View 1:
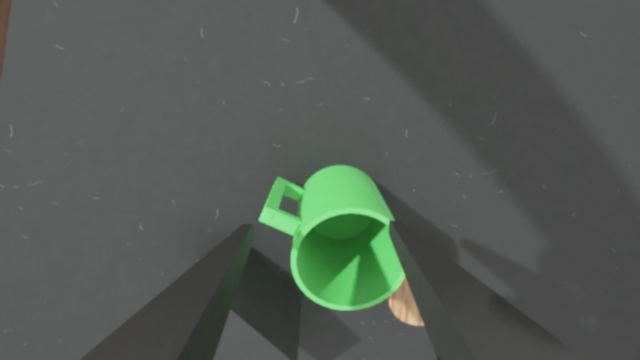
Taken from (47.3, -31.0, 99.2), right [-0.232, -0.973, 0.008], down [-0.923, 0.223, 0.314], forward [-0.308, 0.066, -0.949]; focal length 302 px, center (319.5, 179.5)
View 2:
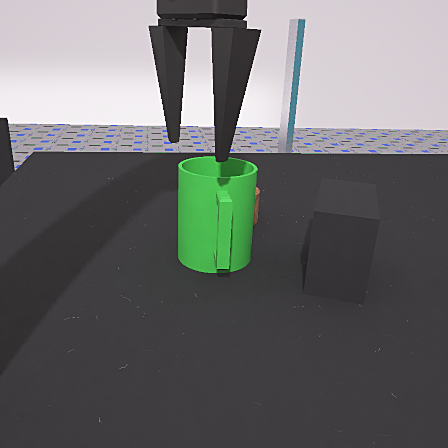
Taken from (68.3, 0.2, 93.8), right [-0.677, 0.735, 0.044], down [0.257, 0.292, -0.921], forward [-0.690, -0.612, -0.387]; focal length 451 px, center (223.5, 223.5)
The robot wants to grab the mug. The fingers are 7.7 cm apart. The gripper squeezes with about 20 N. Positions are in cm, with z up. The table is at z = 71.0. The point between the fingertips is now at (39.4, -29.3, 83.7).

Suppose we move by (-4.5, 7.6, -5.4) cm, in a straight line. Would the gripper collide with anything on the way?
Yes.

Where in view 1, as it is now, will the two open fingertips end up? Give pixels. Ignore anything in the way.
(193, 266) and (289, 264)

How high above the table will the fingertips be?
7.2 cm

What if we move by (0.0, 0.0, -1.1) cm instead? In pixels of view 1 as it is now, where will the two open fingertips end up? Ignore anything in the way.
(257, 221) and (384, 218)

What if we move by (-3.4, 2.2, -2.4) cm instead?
(244, 263) and (356, 260)

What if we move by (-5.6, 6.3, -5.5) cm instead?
(214, 274) and (308, 271)

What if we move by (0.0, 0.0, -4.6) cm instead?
(266, 199) and (374, 196)
